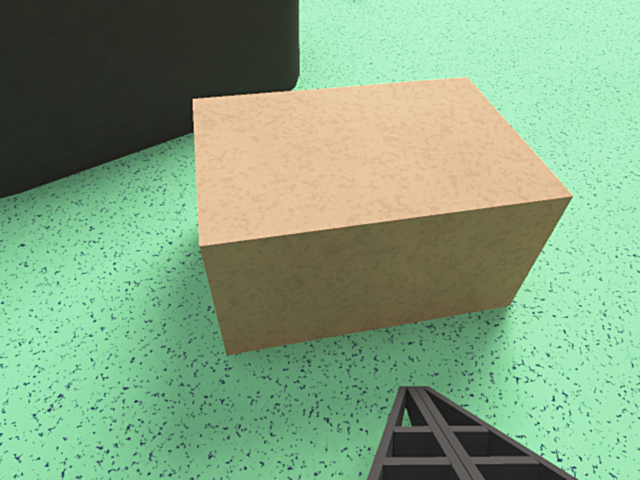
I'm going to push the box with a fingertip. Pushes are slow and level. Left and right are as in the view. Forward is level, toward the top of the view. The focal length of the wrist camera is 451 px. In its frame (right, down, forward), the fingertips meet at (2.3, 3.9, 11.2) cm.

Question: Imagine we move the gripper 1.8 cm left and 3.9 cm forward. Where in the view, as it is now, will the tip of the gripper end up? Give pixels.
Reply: (335, 272)

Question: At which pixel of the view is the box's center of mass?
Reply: (355, 205)

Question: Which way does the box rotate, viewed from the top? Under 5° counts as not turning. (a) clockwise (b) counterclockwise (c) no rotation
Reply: a
